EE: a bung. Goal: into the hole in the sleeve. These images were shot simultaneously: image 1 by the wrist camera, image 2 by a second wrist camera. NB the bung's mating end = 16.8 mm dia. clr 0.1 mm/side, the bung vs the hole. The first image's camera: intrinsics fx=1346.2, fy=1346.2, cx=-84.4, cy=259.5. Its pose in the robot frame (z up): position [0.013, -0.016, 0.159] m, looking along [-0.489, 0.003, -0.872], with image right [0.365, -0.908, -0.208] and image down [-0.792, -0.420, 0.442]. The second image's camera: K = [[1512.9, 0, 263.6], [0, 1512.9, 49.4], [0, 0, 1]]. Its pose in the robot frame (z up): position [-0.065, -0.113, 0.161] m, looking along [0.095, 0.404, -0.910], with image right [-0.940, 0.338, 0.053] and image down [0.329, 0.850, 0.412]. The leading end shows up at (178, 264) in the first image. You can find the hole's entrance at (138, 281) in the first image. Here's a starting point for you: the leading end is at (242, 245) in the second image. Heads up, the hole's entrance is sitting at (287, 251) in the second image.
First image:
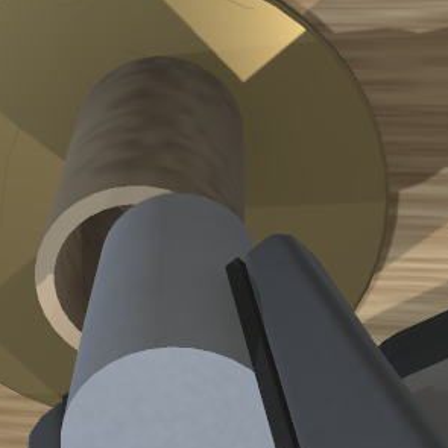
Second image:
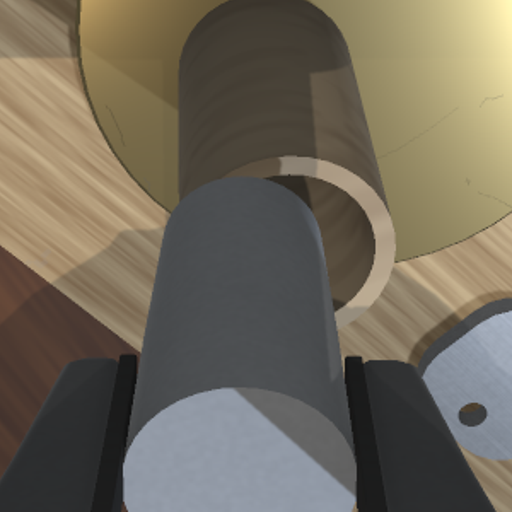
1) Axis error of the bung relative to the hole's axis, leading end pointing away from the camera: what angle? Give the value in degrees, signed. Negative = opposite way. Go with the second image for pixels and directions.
0
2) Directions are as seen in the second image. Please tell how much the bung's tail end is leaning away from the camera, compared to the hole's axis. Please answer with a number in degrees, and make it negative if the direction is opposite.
0
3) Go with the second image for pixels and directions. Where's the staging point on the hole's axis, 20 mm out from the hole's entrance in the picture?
(303, 378)
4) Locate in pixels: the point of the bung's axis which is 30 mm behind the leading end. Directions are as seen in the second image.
(240, 450)
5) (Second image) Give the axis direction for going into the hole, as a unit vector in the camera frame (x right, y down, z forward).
[-0.05, -0.41, 0.91]
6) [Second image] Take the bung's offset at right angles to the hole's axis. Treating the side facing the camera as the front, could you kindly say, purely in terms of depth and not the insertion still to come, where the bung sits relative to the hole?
In front of it
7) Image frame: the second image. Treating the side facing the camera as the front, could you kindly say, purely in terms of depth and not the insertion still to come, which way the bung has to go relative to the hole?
Toward the back
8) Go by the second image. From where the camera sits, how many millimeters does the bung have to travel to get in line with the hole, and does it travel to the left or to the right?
4.3 mm, to the right
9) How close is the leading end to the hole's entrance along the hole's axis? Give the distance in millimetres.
0.5 mm
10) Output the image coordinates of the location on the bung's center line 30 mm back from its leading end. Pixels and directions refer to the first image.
(176, 422)
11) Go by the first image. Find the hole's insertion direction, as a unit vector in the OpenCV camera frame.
[0.21, -0.44, 0.87]
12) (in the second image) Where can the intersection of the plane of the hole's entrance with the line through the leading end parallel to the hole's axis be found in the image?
(241, 243)
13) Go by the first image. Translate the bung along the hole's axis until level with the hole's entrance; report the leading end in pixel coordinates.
(178, 262)
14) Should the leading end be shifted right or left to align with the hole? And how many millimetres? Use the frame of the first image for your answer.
Left, 3.7 mm
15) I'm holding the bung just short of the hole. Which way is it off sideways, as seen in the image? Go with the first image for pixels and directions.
Right.
